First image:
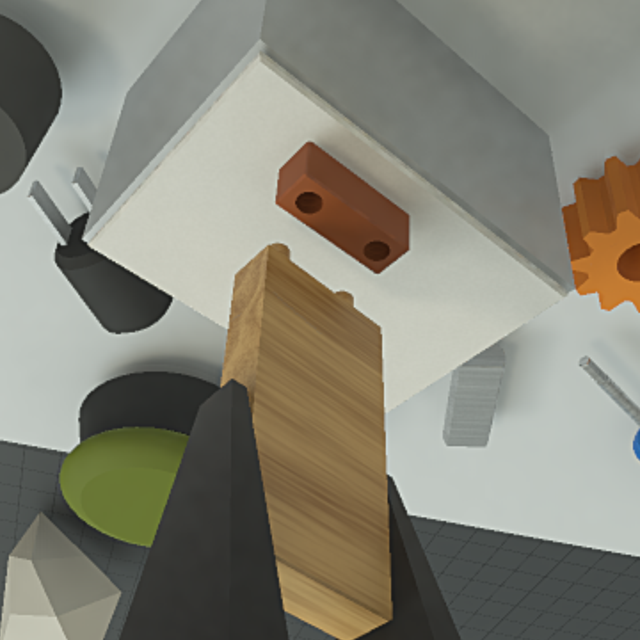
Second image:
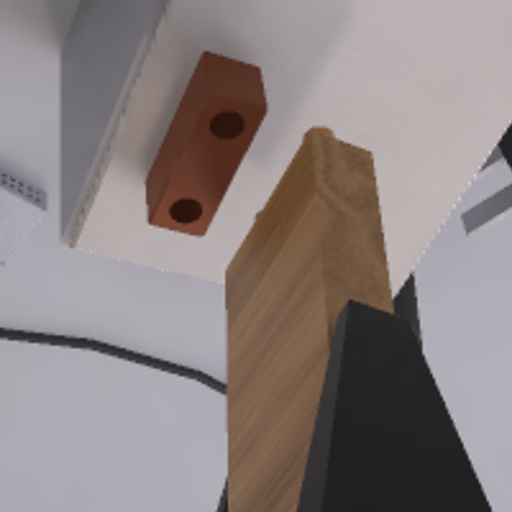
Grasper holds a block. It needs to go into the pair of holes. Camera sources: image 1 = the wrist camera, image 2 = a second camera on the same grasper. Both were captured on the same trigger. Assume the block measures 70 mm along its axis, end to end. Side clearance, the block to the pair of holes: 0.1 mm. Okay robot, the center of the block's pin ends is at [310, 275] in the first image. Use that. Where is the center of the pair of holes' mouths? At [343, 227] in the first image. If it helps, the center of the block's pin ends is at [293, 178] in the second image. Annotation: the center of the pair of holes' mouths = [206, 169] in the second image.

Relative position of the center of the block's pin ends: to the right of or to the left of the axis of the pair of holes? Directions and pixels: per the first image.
Left
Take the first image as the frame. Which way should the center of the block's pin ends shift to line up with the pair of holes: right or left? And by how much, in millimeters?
5.4 mm right
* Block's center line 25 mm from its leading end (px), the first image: [307, 367]
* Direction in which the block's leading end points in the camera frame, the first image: [0.04, -0.72, 0.69]
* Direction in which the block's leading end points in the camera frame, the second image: [-0.04, -0.74, 0.67]
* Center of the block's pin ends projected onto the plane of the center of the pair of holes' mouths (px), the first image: [311, 273]
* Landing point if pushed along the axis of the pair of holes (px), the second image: [292, 175]
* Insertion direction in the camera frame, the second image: [-0.12, -0.73, 0.67]
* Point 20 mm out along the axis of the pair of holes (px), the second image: [217, 266]
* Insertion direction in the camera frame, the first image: [0.07, -0.77, 0.63]
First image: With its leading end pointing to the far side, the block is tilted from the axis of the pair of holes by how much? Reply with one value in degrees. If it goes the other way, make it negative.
4
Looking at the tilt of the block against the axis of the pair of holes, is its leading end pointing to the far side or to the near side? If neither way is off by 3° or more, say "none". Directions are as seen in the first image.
Far side
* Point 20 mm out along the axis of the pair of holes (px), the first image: [339, 306]
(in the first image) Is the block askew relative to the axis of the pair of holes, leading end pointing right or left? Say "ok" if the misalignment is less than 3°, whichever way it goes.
ok
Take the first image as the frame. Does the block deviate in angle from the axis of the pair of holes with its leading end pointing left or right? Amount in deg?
1° left
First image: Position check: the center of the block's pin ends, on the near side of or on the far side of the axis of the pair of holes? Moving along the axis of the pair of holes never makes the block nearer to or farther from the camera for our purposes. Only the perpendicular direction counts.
Far side
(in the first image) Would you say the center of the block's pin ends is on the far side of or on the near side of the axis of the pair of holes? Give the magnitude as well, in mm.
11.4 mm to the far side
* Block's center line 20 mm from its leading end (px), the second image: [299, 274]
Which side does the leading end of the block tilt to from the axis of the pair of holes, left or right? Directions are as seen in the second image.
Right
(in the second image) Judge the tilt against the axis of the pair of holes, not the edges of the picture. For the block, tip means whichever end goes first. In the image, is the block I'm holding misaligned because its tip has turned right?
Yes
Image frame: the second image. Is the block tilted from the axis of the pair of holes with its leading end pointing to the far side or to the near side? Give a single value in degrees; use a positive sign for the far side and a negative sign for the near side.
1
